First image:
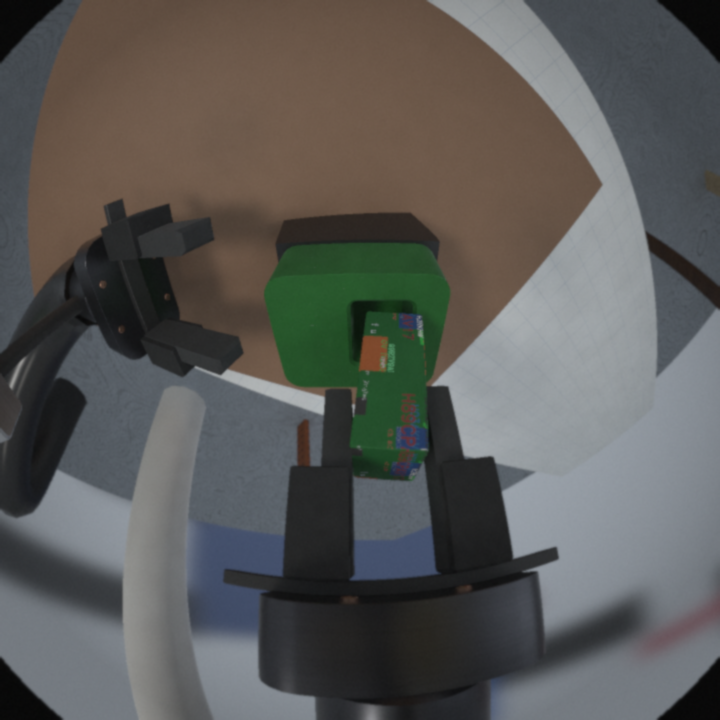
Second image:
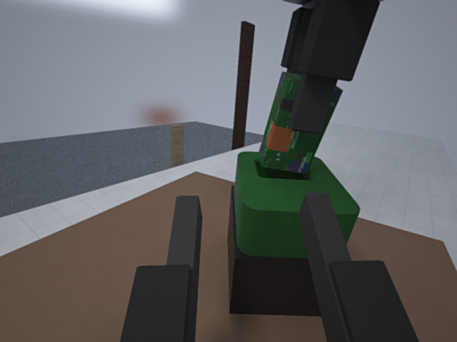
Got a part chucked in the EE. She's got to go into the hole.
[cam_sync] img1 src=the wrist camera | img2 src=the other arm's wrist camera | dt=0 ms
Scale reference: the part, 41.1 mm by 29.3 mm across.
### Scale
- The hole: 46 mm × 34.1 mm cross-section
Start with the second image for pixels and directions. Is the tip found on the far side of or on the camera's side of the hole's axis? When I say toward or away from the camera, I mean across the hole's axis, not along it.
far side

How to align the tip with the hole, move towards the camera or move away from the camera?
towards

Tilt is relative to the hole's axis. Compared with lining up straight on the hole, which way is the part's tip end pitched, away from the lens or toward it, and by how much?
Away from the lens, 3.5°

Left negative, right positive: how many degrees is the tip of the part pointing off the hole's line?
-7.8°

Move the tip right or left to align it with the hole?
right

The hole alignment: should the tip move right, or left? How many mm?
2 mm right
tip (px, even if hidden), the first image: (392, 339)
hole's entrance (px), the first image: (381, 336)
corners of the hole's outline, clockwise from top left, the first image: (350, 302), (414, 302), (406, 364), (352, 364)
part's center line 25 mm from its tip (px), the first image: (390, 375)
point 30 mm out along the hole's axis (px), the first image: (384, 374)
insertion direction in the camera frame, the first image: [0.00, -0.69, 0.72]
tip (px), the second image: (281, 162)
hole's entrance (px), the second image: (282, 168)
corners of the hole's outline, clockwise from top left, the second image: (255, 159), (302, 162), (313, 179), (259, 176)
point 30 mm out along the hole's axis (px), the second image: (288, 137)
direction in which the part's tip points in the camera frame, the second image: [-0.18, 0.82, 0.54]
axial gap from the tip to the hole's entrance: 4 mm
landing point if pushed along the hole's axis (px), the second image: (281, 165)
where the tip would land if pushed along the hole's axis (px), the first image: (391, 335)
